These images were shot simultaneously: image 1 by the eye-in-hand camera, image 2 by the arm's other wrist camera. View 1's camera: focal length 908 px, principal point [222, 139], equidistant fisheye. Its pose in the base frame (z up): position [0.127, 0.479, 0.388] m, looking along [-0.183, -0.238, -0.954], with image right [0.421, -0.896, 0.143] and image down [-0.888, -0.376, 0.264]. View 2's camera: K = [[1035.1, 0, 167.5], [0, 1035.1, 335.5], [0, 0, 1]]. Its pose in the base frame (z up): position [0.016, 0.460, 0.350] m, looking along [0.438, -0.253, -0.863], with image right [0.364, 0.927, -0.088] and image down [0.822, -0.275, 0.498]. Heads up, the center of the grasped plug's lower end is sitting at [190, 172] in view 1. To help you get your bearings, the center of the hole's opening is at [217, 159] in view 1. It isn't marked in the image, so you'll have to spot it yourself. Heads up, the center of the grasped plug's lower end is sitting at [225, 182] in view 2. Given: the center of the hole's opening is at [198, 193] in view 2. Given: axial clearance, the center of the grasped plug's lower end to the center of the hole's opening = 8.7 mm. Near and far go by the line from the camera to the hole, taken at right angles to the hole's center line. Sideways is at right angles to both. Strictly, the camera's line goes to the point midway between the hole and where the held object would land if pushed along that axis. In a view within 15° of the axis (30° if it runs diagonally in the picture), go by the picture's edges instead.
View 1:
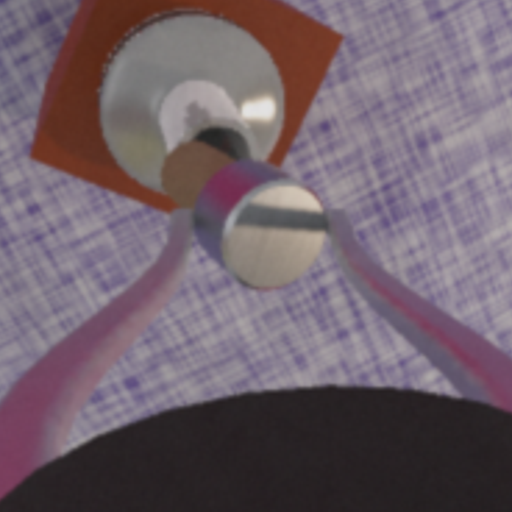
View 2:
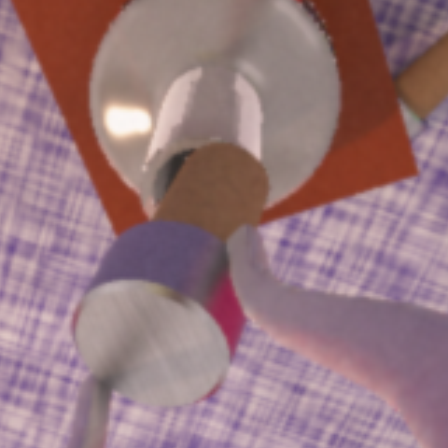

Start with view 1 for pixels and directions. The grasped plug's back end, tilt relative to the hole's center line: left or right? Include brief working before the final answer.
Tip at [190, 172]
30 mm back along its center line: [244, 212]
If it were straight, that would be at [206, 215]
The difference has a component of 36.1 px right
At about 4.74 px/mm, that's 36.1 / 4.74 = 7.6 mm
Its back end leans asin(7.6 / 30) = 15° that way, so its tip points left
=> Right

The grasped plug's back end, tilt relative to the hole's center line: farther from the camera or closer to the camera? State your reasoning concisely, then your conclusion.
Tip at [190, 172]
30 mm back along its center line: [244, 212]
If it were straight, that would be at [206, 215]
The difference has a component of 15.2 px farther from the camera
At about 4.4 px/mm, that's 15.2 / 4.4 = 3.5 mm
Its back end leans asin(3.5 / 30) = 7° that way, so its tip points closer to the camera
=> Farther

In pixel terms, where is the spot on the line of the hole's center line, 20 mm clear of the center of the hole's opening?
[229, 184]

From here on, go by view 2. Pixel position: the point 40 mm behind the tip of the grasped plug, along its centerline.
[158, 327]

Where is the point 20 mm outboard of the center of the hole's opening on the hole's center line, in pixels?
[191, 238]

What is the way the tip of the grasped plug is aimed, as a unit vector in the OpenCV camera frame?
[0.28, -0.64, 0.72]

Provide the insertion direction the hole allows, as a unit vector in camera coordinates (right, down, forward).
[0.09, -0.50, 0.86]

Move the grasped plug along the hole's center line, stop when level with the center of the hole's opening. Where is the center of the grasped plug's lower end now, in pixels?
[227, 164]

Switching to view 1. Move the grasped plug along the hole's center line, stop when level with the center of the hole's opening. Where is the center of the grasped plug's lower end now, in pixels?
[186, 161]

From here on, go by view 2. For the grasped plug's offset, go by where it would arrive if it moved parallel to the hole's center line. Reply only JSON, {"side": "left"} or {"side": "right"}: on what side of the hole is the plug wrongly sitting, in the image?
{"side": "right"}

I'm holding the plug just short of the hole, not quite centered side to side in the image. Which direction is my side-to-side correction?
Leftward.

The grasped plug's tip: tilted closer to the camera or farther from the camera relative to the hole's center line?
Closer

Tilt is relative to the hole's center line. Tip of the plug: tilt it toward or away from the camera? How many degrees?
Away, 12°
